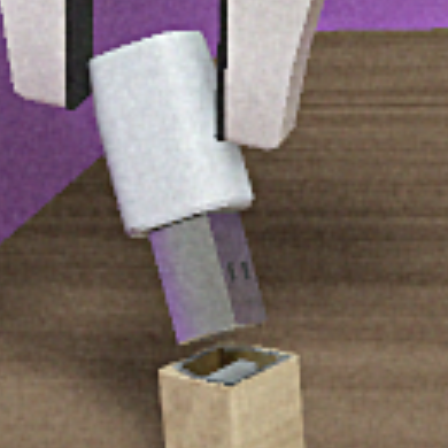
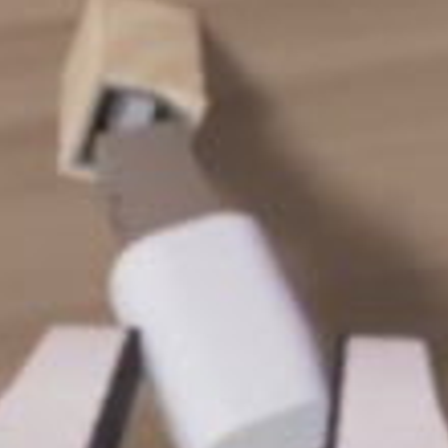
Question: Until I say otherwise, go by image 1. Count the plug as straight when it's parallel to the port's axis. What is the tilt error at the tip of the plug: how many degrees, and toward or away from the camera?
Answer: 22° toward the camera
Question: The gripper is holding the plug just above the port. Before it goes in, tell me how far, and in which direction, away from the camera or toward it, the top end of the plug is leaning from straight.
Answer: 22 degrees, away from the camera
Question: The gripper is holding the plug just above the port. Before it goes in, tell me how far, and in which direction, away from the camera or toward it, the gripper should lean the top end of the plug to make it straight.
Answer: 22 degrees, toward the camera
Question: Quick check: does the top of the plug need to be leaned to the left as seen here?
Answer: No.
